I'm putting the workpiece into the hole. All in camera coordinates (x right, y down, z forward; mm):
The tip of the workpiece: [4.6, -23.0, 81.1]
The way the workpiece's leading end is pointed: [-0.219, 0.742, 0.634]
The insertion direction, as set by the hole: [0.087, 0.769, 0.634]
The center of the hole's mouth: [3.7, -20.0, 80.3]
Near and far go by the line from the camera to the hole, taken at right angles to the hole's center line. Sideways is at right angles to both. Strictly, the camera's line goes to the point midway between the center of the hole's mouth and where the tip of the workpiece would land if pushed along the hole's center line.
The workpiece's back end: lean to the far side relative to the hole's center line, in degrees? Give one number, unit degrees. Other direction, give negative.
-1

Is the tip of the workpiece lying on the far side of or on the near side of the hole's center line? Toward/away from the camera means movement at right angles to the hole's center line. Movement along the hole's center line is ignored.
far side

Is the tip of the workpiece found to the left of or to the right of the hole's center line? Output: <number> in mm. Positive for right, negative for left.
1

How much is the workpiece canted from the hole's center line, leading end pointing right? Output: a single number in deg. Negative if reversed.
-18
